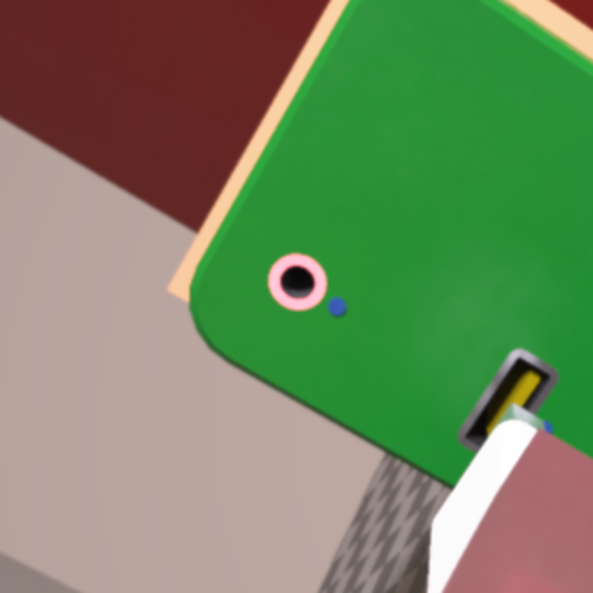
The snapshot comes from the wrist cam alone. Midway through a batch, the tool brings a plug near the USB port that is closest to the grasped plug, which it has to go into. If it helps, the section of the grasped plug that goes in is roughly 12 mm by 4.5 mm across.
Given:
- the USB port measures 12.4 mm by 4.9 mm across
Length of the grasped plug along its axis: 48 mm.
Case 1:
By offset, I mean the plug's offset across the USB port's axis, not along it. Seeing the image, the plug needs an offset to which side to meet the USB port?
The right
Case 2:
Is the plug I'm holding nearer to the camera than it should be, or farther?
It's farther than it should be.
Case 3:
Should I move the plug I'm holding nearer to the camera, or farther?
I should move it nearer.
